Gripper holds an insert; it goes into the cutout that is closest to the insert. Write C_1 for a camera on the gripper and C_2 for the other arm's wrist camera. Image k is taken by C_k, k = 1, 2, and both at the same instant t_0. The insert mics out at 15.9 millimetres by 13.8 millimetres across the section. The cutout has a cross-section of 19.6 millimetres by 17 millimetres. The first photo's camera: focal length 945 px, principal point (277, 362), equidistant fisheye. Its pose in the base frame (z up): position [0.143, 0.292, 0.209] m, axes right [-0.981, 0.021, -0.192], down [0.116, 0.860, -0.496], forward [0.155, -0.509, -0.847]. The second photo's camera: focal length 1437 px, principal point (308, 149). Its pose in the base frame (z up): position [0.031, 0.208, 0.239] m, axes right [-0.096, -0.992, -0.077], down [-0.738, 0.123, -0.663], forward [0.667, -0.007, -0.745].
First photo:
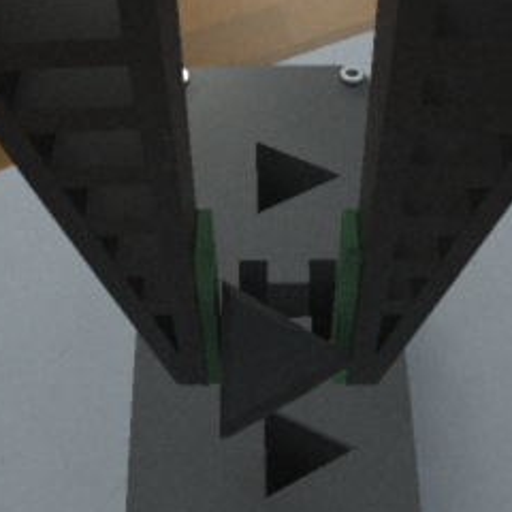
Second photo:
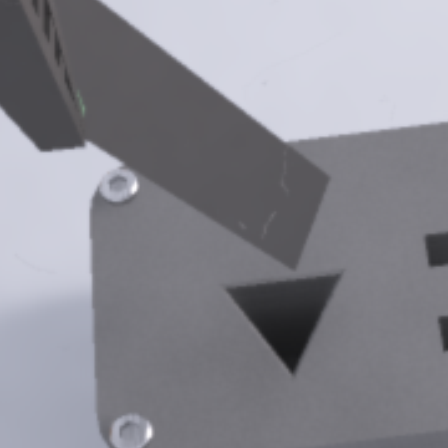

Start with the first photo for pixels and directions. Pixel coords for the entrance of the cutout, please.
(294, 450)

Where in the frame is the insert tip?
(254, 393)

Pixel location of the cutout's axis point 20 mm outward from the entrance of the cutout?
(296, 401)

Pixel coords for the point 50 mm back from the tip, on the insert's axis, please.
(260, 375)

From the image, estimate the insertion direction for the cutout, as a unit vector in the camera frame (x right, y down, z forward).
[0.00, 0.51, 0.86]

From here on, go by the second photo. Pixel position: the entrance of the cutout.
(285, 310)

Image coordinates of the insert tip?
(292, 220)

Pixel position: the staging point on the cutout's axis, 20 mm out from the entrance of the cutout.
(276, 256)

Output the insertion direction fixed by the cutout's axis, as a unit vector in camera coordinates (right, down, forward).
[0.06, 0.51, 0.86]

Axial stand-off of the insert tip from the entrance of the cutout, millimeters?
17 mm

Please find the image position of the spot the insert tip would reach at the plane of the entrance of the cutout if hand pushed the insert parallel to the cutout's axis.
(299, 268)

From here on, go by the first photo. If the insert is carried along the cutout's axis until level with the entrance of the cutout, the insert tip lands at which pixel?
(256, 436)

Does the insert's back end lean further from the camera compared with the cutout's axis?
no

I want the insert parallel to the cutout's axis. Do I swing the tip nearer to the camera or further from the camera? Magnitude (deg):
nearer, 26.1°

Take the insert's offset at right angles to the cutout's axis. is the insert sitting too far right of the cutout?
no

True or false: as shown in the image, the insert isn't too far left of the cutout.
False

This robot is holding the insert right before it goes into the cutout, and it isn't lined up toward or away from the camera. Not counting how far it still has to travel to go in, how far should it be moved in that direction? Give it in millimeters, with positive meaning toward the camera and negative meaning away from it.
+3 mm

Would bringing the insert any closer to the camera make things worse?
No

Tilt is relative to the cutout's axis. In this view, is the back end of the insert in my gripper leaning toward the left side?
No

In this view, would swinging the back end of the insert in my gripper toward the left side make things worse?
No

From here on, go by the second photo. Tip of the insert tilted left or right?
Right

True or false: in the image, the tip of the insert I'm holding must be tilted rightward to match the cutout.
False
